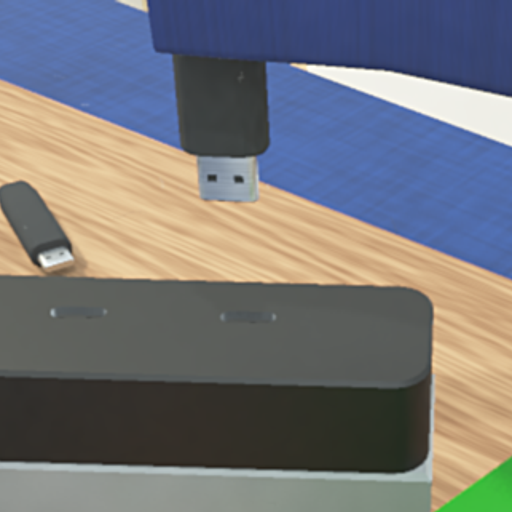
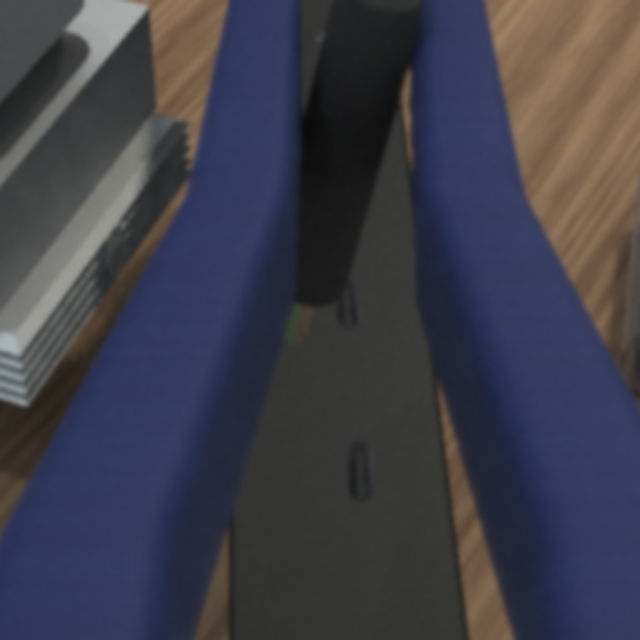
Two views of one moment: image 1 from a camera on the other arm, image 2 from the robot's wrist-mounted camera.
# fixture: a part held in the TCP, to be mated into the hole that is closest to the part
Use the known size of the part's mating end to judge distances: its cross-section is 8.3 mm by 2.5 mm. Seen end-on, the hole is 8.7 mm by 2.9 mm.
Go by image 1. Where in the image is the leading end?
(229, 199)

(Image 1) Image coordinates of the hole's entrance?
(248, 317)

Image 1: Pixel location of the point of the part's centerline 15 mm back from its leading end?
(221, 88)

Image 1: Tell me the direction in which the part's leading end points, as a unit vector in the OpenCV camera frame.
[-0.02, 0.87, 0.49]

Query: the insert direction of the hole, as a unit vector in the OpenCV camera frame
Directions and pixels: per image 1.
[-0.01, 0.75, 0.66]

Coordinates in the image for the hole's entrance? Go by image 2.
(360, 470)

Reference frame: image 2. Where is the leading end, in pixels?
(294, 316)

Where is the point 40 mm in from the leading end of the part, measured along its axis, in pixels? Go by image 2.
(375, 15)

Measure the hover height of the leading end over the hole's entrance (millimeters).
25.8 mm

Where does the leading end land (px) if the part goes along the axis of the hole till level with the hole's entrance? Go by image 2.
(298, 479)

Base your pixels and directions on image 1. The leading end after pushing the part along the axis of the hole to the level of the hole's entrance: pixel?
(246, 345)

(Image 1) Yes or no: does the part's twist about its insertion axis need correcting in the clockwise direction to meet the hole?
No

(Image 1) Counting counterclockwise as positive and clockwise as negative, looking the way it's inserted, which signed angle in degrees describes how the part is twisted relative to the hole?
-3°

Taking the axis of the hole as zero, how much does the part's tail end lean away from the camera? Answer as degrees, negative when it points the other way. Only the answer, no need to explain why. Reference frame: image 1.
12

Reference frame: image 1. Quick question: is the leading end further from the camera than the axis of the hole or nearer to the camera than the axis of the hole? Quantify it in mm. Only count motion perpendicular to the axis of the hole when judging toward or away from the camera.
nearer, 7.2 mm

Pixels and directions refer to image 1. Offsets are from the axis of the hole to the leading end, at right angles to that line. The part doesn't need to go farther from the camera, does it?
Yes, it does.

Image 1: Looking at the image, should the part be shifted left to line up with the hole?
No

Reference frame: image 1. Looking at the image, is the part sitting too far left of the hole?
Yes

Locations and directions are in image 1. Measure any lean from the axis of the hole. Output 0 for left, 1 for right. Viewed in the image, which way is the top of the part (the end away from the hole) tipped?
1

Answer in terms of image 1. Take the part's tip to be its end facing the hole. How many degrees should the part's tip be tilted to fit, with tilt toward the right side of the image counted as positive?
3°

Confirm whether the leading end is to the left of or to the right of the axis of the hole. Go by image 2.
left

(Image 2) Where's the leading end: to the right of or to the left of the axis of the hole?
left

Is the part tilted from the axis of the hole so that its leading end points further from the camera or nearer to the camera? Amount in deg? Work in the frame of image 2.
0 degrees
